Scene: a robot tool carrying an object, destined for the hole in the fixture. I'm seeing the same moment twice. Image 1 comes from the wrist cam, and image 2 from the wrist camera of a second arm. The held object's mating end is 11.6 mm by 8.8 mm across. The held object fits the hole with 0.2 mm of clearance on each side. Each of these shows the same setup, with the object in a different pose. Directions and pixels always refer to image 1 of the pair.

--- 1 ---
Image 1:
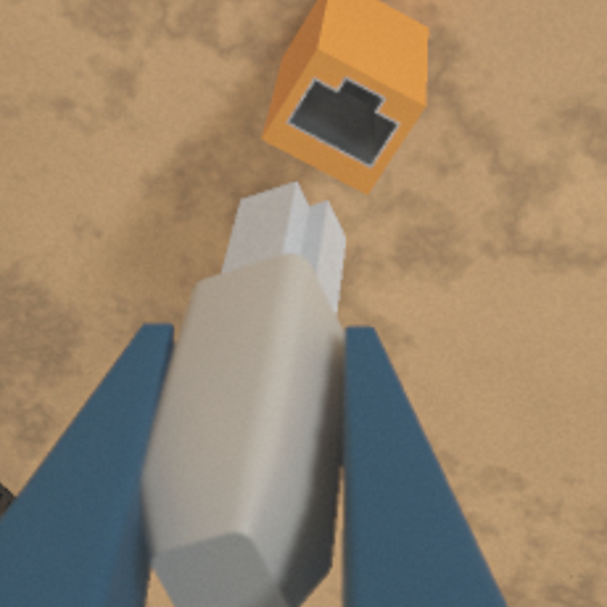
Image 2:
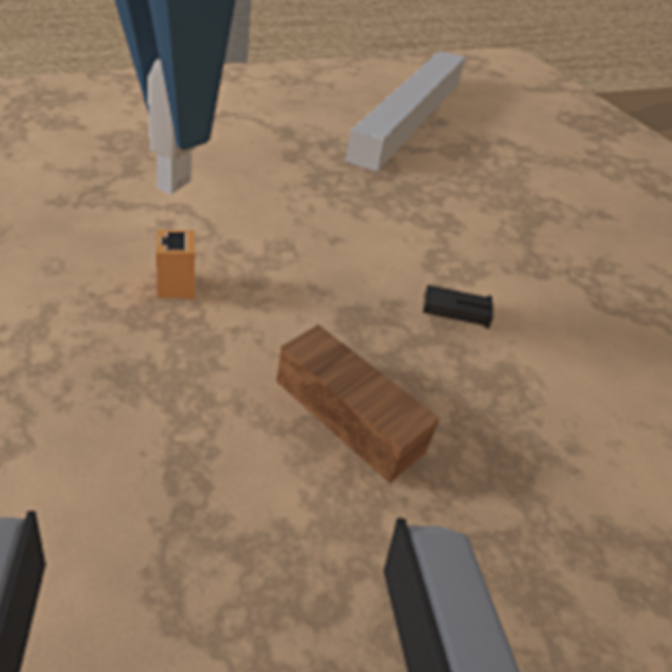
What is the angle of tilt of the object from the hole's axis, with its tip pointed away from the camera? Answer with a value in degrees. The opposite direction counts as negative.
0

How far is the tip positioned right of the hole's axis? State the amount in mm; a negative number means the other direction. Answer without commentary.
-3.9

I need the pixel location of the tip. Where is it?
(290, 233)

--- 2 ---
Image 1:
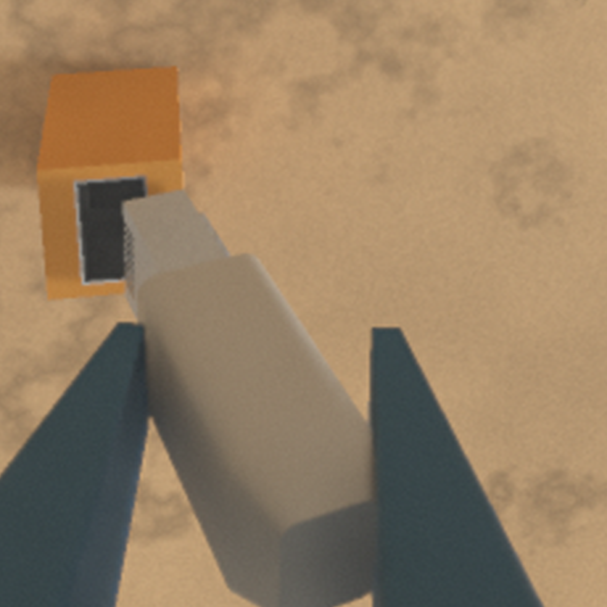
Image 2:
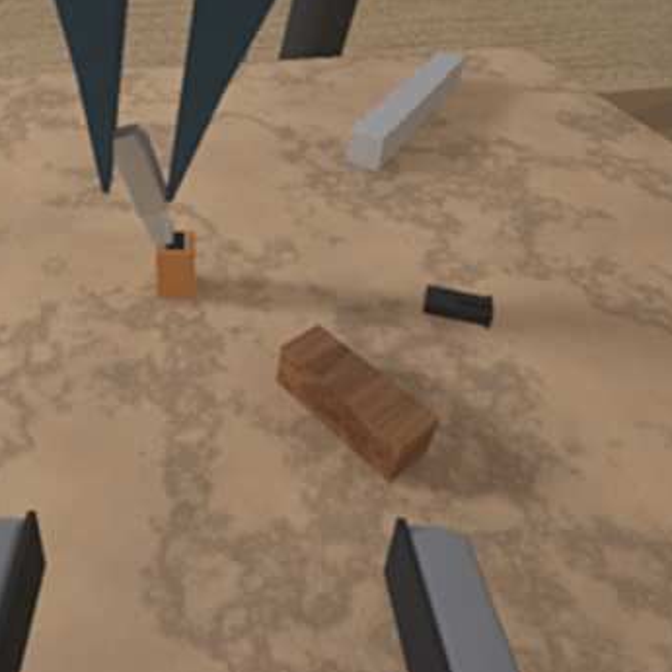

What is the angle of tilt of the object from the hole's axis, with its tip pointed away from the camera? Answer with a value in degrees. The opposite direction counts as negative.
-1

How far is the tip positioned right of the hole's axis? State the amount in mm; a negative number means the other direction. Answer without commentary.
4.3

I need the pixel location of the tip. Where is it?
(153, 241)
